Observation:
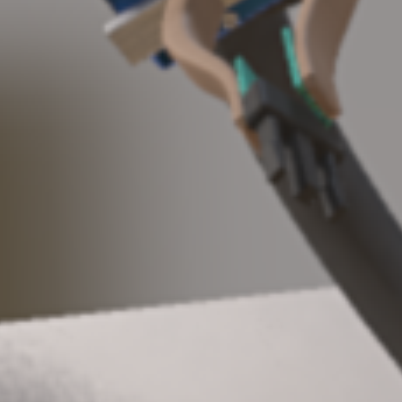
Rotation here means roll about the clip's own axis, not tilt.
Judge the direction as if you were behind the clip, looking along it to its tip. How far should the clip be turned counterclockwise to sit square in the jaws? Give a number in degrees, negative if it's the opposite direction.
19
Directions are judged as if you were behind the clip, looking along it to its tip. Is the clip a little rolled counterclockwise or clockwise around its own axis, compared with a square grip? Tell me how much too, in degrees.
clockwise, 19°
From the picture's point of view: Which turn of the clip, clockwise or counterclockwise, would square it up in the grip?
clockwise
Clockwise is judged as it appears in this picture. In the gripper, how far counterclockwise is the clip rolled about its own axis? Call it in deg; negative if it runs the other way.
19
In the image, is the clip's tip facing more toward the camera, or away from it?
toward
